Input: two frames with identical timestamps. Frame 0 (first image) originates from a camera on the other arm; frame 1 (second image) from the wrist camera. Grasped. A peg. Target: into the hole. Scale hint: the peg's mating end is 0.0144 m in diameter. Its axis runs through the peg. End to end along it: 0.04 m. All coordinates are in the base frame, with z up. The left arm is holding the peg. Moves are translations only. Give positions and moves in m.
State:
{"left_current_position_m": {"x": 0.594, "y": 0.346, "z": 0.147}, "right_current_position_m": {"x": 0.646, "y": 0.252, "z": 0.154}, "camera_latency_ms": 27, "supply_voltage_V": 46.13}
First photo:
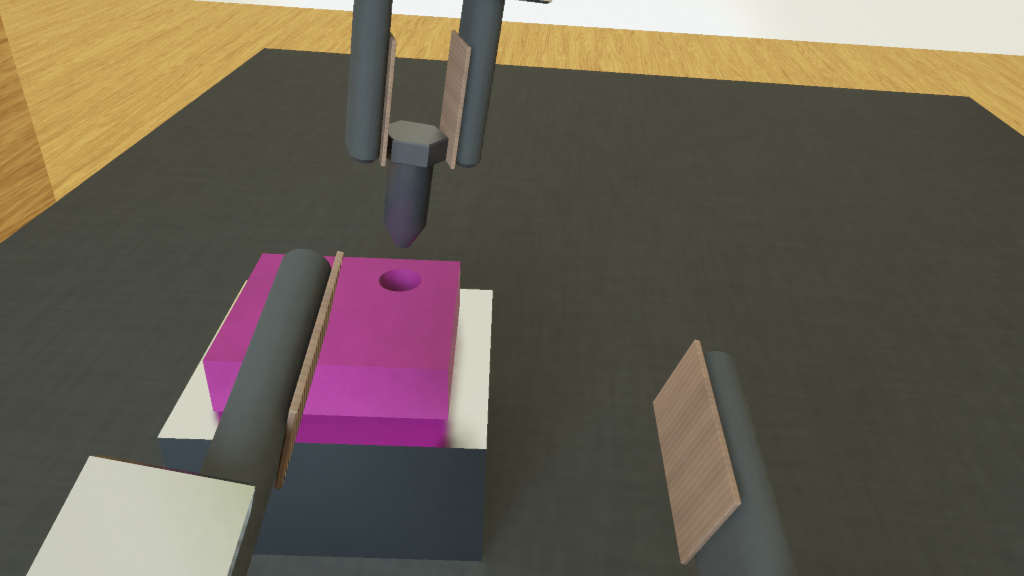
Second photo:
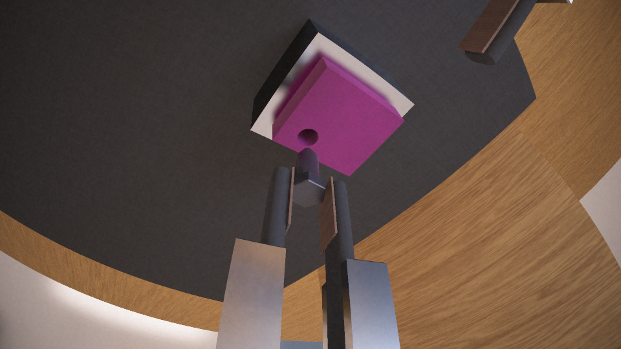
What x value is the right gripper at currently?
0.646
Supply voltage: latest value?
46.13 V
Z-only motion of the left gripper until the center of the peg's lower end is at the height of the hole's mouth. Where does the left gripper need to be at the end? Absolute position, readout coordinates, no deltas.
{"x": 0.594, "y": 0.346, "z": 0.134}
